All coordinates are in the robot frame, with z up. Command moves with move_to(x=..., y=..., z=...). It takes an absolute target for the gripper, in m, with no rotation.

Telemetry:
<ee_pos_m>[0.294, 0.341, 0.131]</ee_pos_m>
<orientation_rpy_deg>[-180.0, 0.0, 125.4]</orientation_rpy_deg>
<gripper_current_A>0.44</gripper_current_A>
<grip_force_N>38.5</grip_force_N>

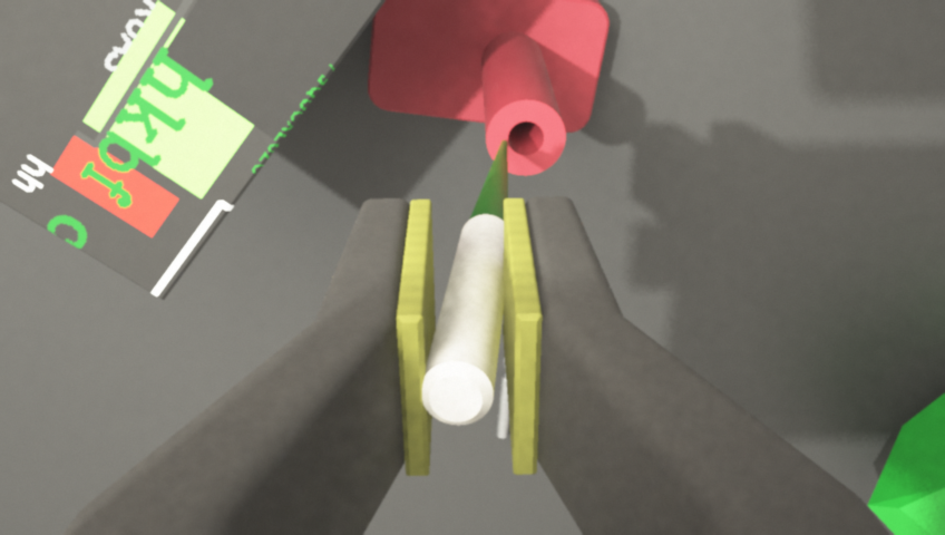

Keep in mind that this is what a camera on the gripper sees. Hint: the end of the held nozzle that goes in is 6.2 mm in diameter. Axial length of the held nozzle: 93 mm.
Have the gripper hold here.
move_to(x=0.294, y=0.341, z=0.131)
